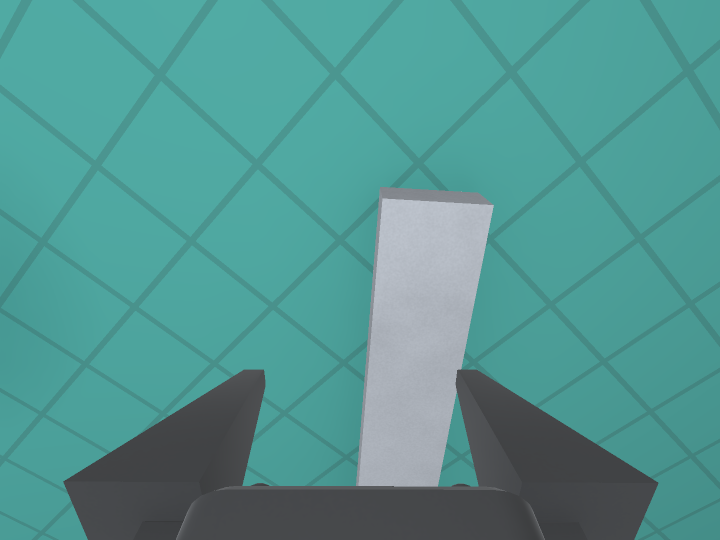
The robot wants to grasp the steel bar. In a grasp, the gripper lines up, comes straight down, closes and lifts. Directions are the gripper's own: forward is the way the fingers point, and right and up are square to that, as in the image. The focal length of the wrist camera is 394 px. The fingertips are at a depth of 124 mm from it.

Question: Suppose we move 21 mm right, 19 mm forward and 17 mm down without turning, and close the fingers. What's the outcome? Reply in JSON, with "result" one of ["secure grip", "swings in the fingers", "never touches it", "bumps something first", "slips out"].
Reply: {"result": "secure grip"}

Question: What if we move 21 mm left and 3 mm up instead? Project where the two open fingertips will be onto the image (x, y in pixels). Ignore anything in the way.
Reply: (197, 368) and (391, 368)

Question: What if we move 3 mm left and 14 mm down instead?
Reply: (260, 410) and (443, 411)

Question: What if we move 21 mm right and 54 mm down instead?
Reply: (337, 495) and (500, 495)

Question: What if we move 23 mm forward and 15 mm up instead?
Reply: (275, 300) and (445, 300)

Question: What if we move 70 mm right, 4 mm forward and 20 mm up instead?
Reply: (491, 314) and (690, 314)
